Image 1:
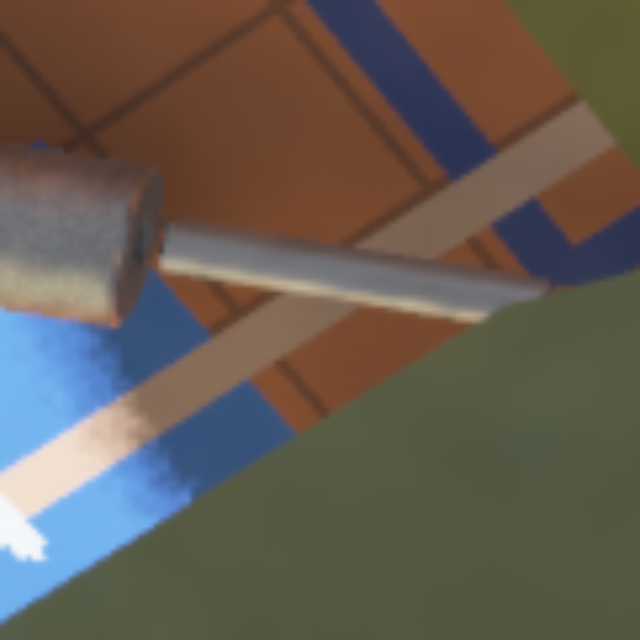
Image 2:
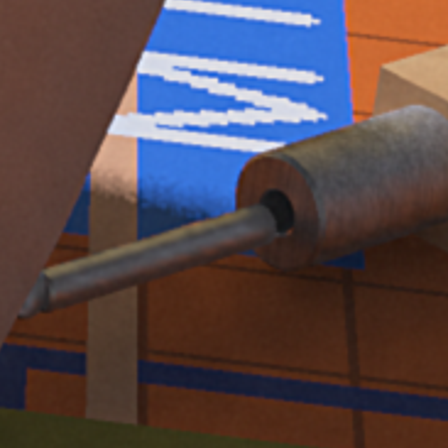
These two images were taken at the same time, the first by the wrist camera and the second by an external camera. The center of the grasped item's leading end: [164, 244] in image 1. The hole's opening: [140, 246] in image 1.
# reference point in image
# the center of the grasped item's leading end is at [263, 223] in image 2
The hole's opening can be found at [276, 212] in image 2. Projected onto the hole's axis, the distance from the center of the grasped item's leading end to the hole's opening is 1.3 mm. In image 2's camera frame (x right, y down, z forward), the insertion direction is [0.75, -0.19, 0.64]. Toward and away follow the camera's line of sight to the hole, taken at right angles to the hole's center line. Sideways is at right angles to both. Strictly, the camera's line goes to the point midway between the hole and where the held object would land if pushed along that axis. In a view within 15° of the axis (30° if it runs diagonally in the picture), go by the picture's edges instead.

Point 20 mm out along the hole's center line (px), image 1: [450, 294]
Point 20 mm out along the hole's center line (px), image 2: [97, 270]
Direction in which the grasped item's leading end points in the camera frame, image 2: [0.75, -0.18, 0.64]
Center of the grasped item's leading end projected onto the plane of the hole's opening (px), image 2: [275, 220]
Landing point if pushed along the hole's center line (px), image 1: [144, 240]
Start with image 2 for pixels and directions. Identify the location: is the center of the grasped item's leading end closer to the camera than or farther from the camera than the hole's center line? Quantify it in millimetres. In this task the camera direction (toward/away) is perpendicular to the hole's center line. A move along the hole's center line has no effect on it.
Farther, 0.4 mm
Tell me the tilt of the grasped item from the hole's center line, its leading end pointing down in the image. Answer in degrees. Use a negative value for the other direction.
1
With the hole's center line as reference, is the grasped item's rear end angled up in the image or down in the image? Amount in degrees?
Up, 1°
